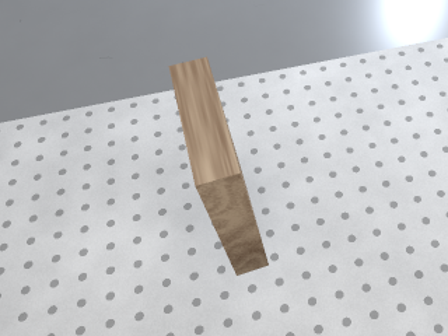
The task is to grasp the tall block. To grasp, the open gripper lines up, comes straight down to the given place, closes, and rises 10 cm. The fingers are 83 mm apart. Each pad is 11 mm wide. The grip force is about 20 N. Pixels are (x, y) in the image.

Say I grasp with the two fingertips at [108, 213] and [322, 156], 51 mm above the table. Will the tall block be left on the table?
No.
